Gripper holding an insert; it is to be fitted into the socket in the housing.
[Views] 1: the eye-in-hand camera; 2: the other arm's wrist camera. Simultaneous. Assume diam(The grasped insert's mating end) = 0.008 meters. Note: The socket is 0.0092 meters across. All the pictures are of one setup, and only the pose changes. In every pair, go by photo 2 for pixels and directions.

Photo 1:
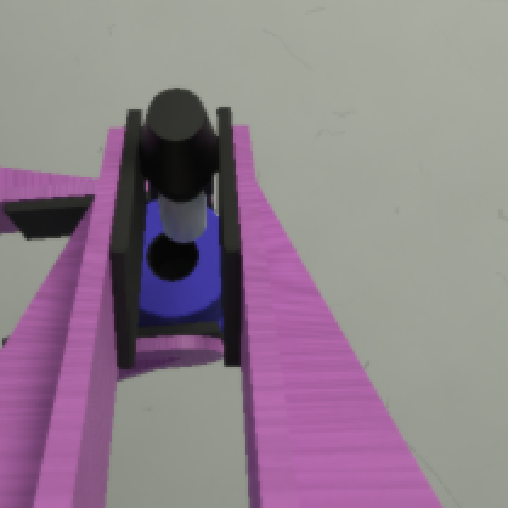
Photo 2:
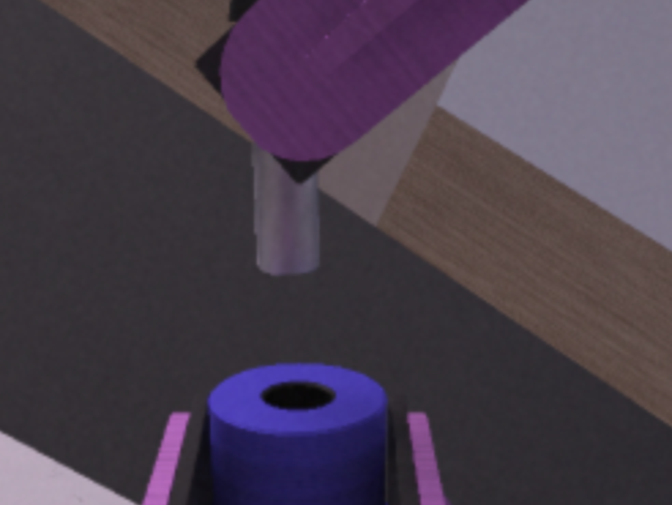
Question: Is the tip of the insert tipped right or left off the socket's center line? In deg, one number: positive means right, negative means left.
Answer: 1
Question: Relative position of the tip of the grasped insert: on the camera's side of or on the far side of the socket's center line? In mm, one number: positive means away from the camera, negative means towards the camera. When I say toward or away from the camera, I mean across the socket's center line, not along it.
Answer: 3.3
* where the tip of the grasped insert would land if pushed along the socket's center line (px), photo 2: x=290, y=385
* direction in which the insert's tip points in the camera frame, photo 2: [0.02, 0.93, 0.38]

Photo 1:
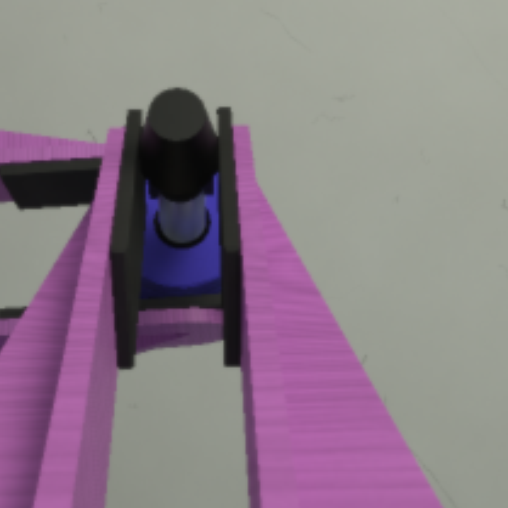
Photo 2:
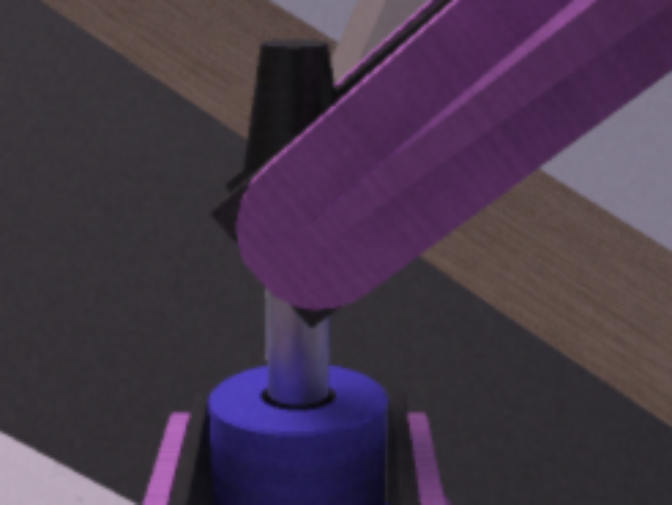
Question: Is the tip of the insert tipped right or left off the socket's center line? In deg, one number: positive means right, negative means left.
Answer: 0
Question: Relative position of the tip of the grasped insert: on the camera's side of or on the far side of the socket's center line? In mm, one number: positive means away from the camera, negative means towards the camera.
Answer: 0.1
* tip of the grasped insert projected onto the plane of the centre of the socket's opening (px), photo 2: x=298, y=395
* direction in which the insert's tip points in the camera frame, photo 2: [0.00, 0.91, 0.41]

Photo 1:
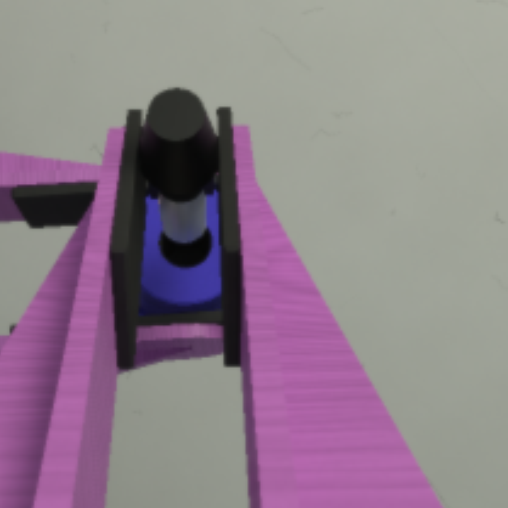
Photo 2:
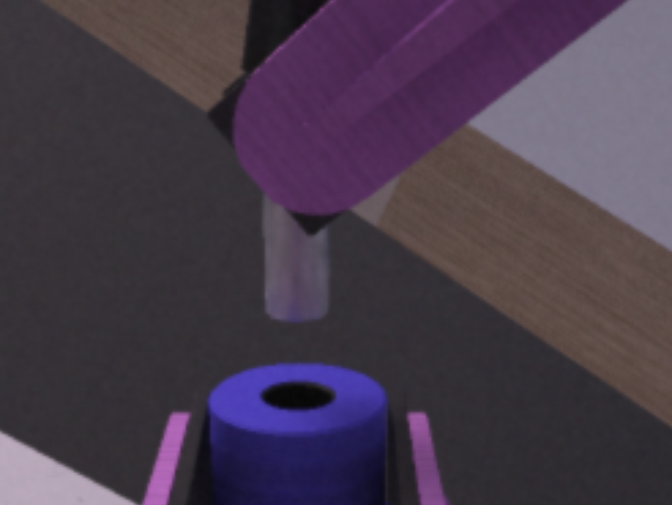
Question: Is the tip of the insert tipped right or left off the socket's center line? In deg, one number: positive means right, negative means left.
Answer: 0
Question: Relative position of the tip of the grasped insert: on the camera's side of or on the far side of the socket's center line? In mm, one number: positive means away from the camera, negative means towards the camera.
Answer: 0.0
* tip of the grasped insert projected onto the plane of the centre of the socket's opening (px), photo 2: x=298, y=395
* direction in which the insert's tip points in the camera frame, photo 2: [0.00, 0.91, 0.41]

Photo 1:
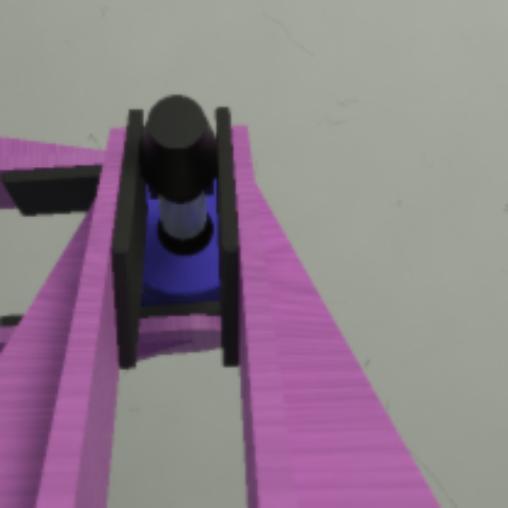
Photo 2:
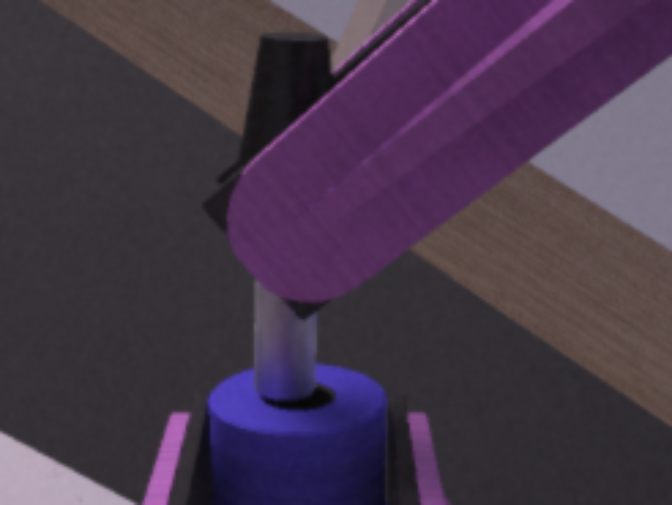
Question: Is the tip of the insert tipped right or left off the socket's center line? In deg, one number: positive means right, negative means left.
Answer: -2
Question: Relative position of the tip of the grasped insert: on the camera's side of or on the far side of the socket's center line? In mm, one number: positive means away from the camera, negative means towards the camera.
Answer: -0.1
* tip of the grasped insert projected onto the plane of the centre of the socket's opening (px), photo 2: x=284, y=395
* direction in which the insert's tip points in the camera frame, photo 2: [-0.04, 0.91, 0.41]

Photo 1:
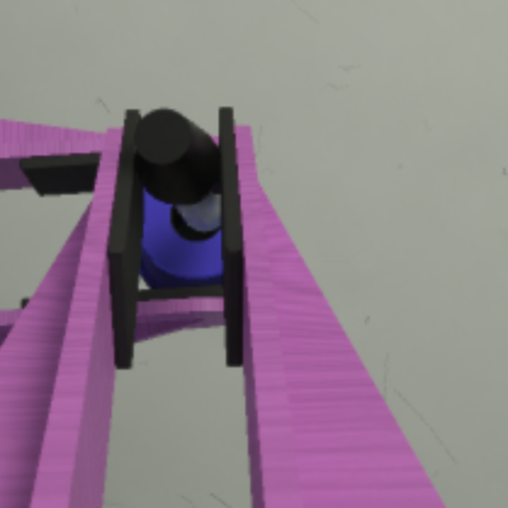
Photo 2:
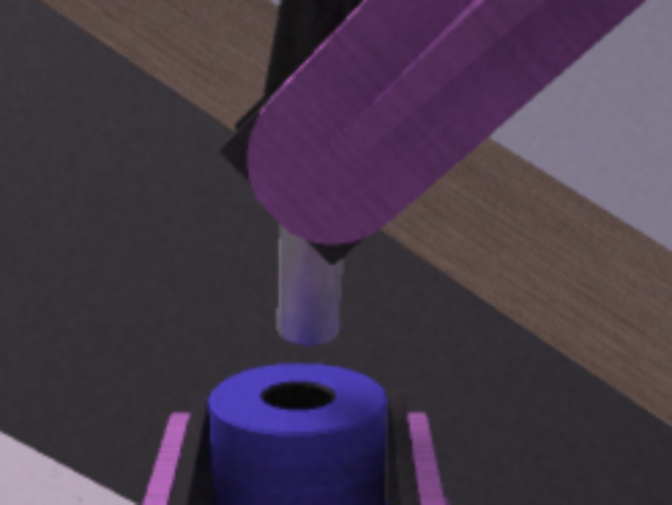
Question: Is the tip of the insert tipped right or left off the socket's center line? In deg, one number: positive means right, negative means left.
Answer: -2
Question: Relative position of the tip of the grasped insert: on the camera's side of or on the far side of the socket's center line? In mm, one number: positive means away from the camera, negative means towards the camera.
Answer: 1.4
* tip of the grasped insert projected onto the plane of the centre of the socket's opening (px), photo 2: x=308, y=391
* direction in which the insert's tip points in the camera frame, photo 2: [-0.04, 0.85, 0.53]

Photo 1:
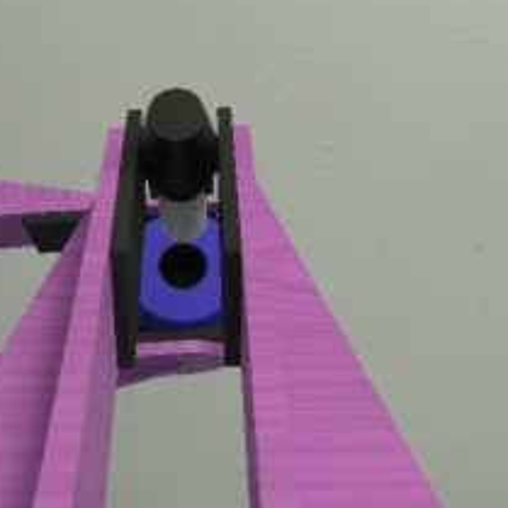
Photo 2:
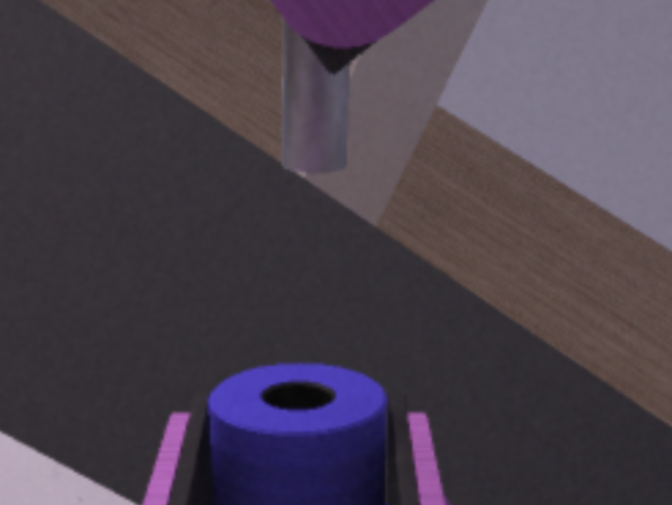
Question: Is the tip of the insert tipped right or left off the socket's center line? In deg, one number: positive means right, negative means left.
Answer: -2
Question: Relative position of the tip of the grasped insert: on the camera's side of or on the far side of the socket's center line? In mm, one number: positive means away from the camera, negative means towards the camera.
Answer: 0.7
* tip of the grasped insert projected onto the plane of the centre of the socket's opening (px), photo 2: x=314, y=393
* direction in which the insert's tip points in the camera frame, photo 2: [-0.03, 0.91, 0.42]
